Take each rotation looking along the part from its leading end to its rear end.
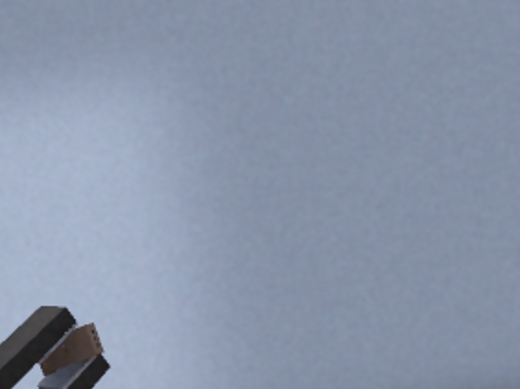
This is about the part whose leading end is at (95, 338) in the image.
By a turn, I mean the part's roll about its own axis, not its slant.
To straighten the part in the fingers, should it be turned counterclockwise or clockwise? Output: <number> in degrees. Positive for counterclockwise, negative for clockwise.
28.6
